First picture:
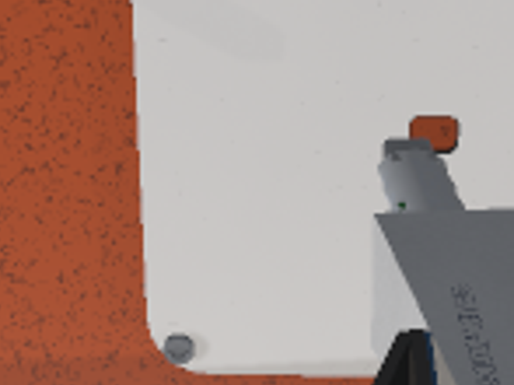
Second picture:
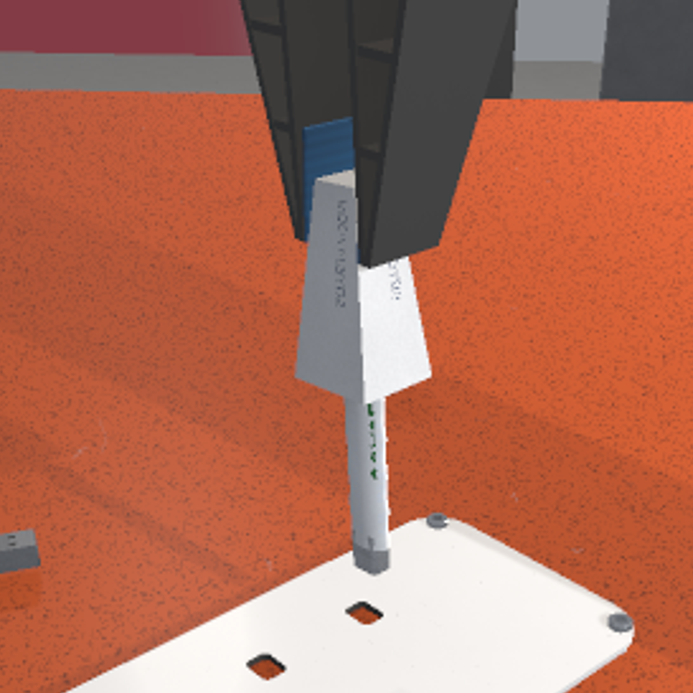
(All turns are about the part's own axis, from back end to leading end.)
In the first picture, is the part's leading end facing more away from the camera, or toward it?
Away
